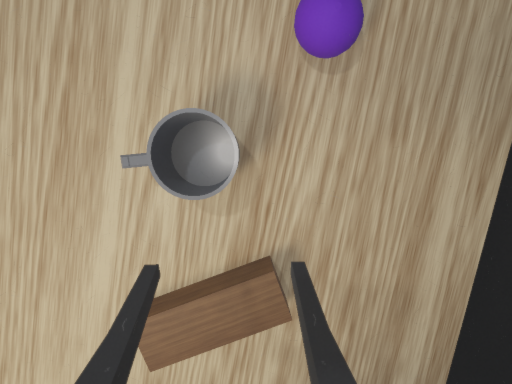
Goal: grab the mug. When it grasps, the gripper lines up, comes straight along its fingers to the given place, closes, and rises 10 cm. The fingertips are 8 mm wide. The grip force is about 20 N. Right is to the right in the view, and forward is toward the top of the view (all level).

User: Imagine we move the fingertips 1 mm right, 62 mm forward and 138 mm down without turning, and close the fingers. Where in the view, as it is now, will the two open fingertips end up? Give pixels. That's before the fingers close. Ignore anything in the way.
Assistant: (199, 145) and (270, 144)

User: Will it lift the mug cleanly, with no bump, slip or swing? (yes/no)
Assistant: yes

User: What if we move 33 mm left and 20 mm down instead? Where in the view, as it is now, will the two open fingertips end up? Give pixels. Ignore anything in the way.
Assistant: (109, 256) and (226, 254)

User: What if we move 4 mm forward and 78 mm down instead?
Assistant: (188, 223) and (275, 222)
